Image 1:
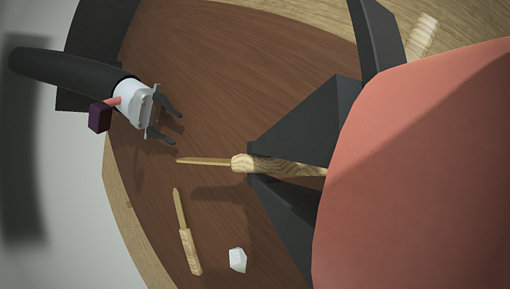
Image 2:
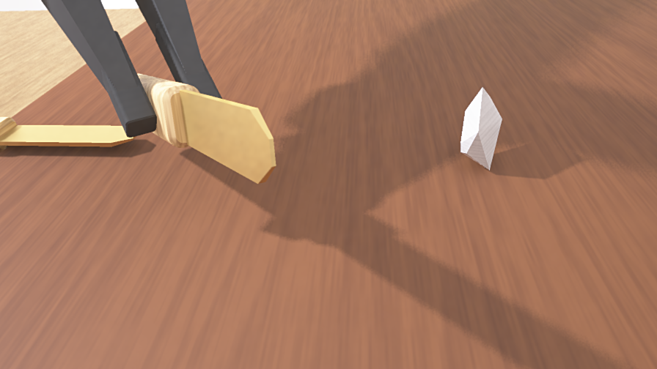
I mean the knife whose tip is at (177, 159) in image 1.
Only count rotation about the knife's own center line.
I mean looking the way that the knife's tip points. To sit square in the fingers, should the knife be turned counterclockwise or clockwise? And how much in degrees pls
Clockwise, 6.6°
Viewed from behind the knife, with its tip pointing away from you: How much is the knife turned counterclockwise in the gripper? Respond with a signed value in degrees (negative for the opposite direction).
6.6
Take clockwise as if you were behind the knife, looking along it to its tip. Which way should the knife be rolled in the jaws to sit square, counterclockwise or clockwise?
Clockwise
